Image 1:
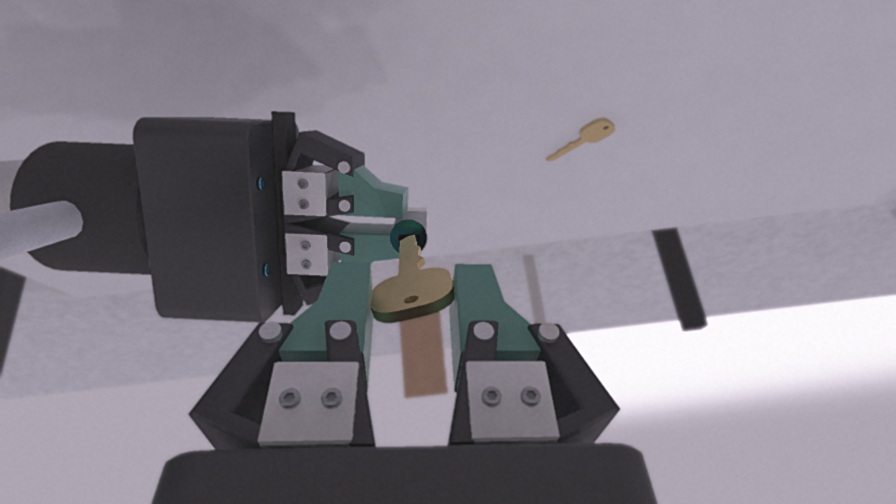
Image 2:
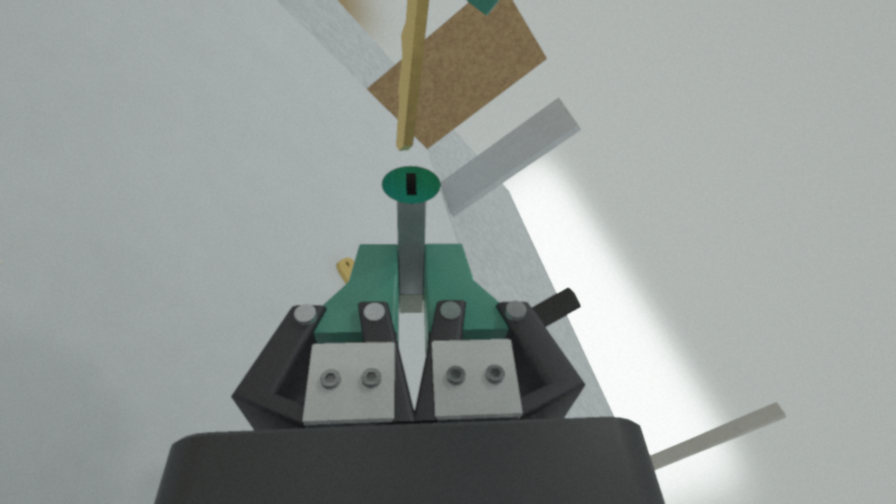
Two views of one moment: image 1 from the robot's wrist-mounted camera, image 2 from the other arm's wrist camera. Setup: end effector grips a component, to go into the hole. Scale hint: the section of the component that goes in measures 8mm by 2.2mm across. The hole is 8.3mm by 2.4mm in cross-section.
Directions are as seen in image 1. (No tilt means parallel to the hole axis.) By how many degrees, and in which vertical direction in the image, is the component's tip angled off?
5.4° up
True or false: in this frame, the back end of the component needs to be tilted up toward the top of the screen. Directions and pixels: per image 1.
True
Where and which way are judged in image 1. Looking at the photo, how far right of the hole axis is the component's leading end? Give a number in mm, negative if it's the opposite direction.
2
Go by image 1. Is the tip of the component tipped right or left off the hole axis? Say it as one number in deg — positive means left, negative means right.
2.7
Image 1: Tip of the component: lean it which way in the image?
Right
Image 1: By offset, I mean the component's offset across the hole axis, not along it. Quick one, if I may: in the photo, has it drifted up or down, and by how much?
Up, 2 mm
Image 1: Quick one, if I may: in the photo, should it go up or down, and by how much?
Down, 2 mm
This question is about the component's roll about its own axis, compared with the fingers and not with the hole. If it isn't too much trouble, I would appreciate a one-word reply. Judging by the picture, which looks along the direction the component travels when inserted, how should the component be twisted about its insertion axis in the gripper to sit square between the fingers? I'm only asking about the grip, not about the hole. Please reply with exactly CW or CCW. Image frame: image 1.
CW
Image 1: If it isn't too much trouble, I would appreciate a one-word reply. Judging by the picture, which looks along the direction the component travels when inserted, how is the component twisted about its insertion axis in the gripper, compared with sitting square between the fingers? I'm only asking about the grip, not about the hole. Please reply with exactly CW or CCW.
CCW
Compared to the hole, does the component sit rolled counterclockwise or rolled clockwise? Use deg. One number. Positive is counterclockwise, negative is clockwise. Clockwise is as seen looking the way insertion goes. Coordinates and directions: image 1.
15.4
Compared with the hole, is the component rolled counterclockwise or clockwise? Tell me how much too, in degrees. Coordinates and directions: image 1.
counterclockwise, 15.4°
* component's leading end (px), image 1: [412, 238]
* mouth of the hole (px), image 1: [408, 237]
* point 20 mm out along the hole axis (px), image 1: [405, 252]
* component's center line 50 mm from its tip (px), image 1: [412, 303]
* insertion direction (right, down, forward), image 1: [-0.03, -0.27, 0.96]
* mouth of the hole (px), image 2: [411, 184]
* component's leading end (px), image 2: [402, 147]
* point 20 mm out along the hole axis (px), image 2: [411, 108]
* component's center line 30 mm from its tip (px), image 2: [415, 6]
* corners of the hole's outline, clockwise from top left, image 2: [406, 173], [416, 173], [416, 195], [406, 195]
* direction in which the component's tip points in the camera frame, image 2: [-0.15, 0.71, 0.69]
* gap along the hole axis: 9 mm
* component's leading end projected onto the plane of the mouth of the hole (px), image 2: [402, 179]
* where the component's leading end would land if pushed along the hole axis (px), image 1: [413, 232]
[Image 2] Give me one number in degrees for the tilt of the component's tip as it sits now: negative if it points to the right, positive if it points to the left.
+5.2°
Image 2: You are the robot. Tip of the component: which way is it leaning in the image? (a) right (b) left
b
